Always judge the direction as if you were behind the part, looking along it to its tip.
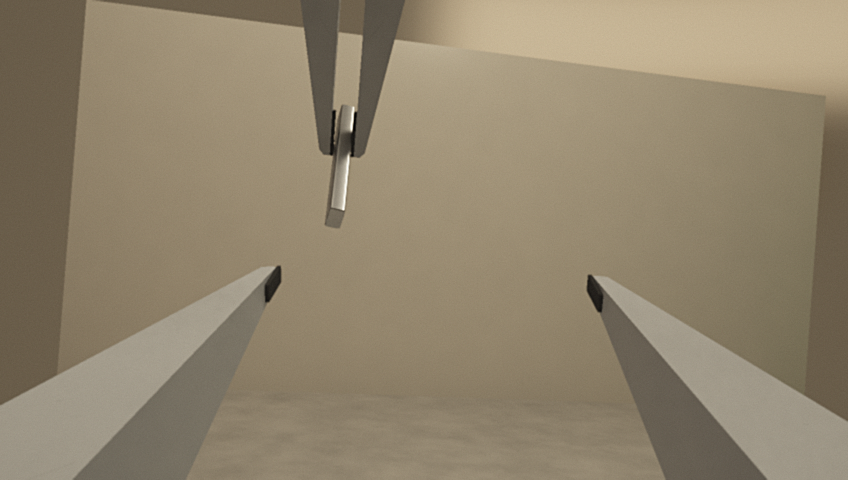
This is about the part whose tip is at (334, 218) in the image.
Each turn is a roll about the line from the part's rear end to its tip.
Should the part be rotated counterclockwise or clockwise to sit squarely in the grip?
Clockwise
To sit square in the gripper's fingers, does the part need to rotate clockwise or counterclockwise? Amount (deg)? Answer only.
Clockwise, 11 deg
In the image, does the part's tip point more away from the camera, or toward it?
Toward
